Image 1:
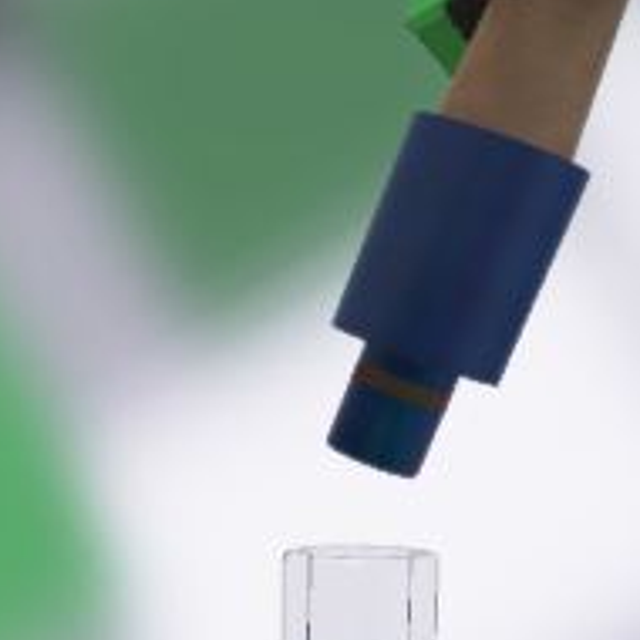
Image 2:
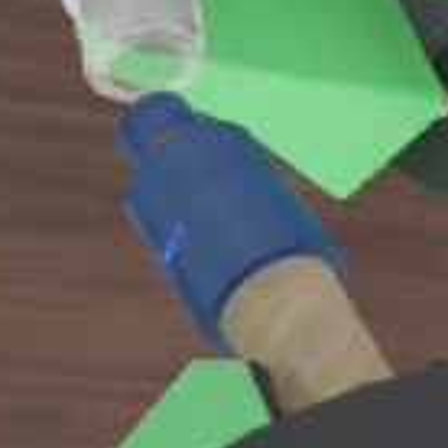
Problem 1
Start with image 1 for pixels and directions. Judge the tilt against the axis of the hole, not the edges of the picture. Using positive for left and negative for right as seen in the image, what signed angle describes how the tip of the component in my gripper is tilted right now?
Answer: 21°
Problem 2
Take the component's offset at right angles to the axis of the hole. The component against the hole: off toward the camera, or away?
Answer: away
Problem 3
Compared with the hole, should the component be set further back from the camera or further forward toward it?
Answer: Further forward
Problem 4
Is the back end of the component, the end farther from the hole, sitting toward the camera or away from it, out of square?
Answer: Toward the camera
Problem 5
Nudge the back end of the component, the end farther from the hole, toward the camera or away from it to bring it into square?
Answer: Away from it
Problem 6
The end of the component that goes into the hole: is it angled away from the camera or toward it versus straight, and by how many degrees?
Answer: Away from the camera, 6°
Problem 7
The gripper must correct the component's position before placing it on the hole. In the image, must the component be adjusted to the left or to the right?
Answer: To the left
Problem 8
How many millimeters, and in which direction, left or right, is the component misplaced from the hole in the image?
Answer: 0.7 mm, right
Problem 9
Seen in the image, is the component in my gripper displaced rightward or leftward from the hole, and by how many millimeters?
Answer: Rightward, 0.7 mm
